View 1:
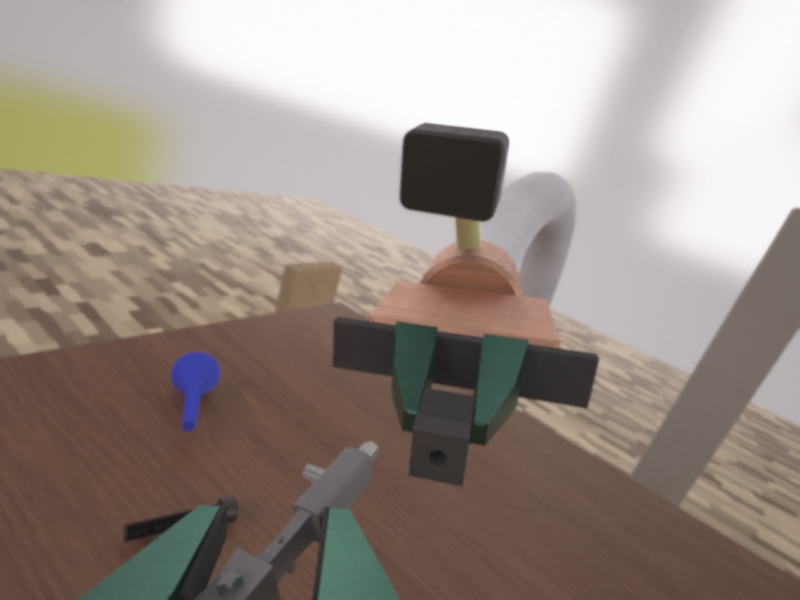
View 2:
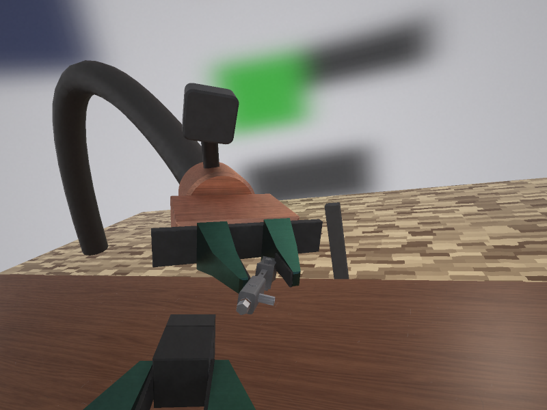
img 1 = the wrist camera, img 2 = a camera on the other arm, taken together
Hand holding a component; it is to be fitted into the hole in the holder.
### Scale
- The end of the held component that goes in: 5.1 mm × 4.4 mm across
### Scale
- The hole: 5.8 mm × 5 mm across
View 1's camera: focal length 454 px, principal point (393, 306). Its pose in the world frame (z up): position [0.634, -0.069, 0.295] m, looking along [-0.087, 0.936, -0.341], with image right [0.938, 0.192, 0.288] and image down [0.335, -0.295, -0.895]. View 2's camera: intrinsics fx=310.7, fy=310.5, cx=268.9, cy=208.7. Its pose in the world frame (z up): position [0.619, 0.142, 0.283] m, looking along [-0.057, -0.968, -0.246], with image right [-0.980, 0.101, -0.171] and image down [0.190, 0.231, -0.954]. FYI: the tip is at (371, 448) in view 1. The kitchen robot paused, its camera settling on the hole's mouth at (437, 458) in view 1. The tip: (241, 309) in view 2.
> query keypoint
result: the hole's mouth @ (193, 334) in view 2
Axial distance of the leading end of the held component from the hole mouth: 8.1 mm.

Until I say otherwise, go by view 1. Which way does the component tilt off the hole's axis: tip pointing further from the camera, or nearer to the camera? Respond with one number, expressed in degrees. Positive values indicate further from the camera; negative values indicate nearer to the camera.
-9
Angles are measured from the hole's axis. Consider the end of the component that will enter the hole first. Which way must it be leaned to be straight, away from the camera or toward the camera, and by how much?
Away from the camera, 9°
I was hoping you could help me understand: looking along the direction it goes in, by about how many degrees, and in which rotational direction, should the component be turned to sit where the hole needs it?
6° clockwise
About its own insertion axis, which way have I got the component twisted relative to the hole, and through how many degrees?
Counterclockwise, through 6 degrees.
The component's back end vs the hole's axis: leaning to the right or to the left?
left
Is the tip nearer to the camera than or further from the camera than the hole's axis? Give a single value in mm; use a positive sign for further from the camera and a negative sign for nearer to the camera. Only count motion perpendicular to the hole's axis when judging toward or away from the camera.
-2.2
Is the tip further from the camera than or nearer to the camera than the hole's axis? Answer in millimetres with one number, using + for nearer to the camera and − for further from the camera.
+2.2
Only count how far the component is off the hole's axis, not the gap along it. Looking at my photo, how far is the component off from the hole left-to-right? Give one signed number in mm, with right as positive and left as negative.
-18.0 mm
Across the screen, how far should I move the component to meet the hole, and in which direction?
18.0 mm to the right
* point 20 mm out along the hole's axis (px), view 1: (427, 509)
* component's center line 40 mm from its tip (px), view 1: (267, 571)
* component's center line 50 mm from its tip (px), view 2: (266, 271)
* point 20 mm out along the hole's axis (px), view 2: (200, 305)
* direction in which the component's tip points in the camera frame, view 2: [-0.19, 0.10, -0.98]
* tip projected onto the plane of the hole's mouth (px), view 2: (241, 321)
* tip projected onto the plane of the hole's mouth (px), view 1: (379, 431)
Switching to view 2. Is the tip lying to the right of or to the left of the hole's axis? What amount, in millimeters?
right, 16.7 mm
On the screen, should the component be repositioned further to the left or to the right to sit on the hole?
It should be repositioned further to the left.
